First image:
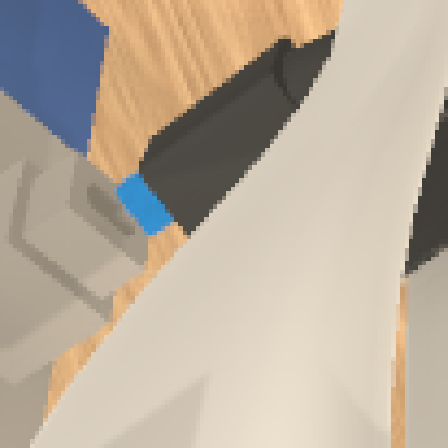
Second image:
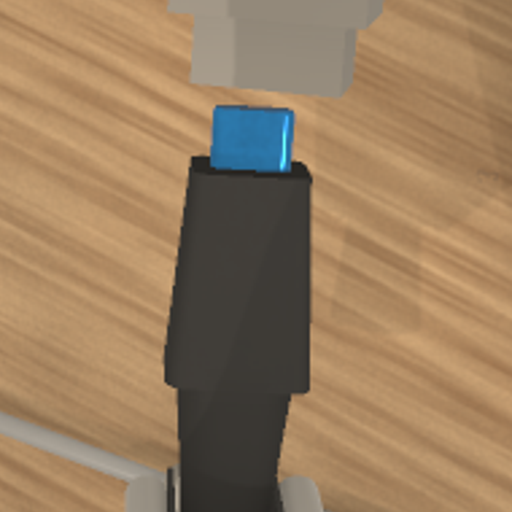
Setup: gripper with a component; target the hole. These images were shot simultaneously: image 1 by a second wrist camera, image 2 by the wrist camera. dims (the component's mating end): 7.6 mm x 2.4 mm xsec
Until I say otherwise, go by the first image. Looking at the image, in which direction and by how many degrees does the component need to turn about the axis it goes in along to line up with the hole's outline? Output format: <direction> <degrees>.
counterclockwise 15
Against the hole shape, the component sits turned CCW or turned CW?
CW
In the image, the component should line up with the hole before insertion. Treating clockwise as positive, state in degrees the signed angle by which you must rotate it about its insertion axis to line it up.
-15°
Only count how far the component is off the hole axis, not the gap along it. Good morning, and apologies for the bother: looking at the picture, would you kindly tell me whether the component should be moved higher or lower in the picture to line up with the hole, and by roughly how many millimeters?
Higher, by 1.5 mm
